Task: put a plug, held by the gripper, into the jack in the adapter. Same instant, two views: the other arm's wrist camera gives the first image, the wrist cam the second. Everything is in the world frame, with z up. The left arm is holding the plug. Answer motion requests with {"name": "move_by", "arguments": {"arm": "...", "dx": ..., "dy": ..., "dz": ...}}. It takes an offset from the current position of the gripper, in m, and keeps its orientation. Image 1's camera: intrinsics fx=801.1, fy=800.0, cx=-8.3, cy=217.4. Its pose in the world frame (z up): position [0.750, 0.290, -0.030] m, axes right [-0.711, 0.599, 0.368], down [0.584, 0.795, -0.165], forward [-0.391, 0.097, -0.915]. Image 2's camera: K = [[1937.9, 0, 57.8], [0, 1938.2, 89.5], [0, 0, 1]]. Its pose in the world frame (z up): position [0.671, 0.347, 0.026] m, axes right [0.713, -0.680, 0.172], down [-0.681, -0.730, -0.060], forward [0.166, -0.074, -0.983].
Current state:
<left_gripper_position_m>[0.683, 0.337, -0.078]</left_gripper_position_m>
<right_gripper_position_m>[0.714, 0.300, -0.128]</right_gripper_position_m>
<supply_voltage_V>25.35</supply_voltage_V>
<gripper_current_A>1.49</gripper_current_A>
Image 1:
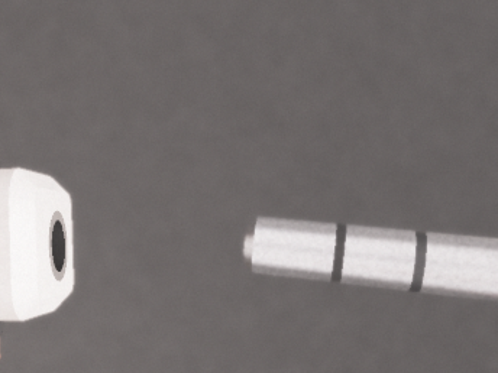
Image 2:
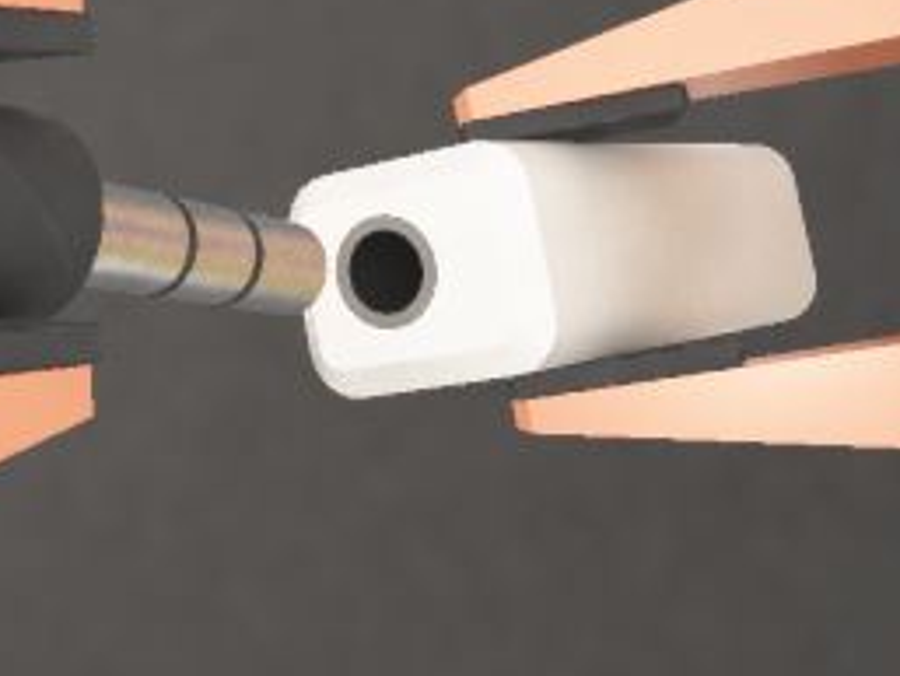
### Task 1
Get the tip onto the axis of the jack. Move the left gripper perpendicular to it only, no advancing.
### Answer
{"name": "move_by", "arguments": {"arm": "left", "dx": -0.004, "dy": 0.002, "dz": -0.005}}
